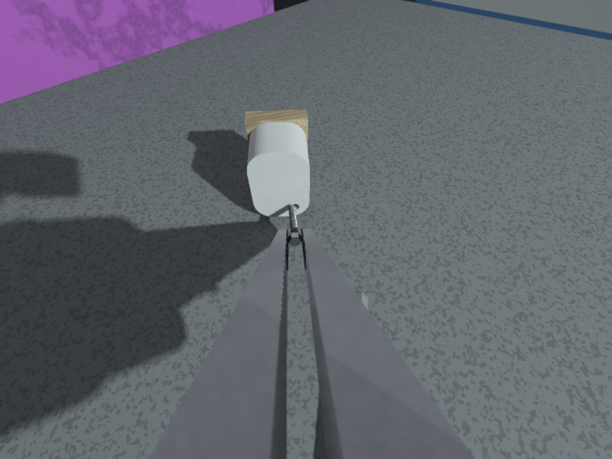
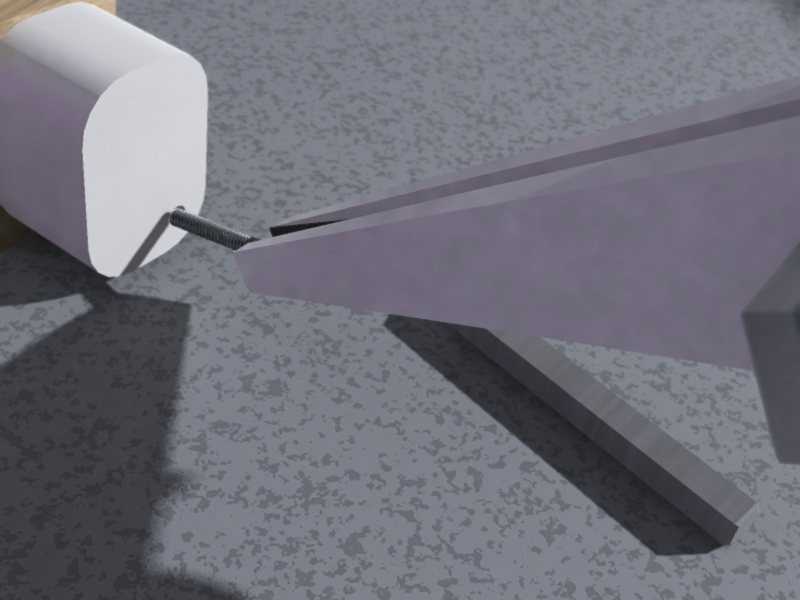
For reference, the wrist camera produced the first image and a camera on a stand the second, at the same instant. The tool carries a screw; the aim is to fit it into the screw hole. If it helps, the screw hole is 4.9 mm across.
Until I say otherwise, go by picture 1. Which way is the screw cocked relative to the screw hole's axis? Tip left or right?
left
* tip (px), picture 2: (174, 216)
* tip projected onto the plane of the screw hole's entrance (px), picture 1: (291, 205)
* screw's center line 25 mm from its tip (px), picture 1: (294, 236)
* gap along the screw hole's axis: 1 mm
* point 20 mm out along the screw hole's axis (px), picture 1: (296, 233)
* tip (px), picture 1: (291, 206)
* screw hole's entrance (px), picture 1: (295, 206)
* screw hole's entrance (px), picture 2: (177, 215)
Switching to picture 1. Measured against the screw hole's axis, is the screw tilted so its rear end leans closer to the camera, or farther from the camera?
closer
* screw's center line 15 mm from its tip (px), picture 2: (229, 238)
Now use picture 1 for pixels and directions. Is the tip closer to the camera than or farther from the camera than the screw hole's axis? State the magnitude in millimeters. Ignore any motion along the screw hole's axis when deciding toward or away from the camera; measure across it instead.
closer, 2 mm
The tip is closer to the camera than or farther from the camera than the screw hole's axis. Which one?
closer
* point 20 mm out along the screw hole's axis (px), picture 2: (248, 258)
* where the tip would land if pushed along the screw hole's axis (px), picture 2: (169, 213)
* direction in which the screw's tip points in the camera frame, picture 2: [-0.83, -0.32, 0.46]
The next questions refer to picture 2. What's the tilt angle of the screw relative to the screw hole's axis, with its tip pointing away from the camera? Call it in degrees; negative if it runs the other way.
5
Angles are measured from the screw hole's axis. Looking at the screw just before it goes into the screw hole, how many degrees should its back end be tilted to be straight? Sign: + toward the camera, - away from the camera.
-5°
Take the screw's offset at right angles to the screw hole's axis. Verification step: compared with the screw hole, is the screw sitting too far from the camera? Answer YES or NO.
NO
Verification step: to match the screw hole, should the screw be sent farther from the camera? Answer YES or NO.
YES
